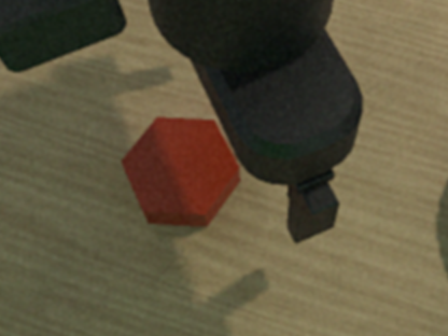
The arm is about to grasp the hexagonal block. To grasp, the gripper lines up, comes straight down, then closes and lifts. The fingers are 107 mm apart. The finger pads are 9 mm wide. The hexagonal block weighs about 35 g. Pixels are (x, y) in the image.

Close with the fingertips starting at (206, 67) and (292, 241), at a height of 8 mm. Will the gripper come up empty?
Yes.
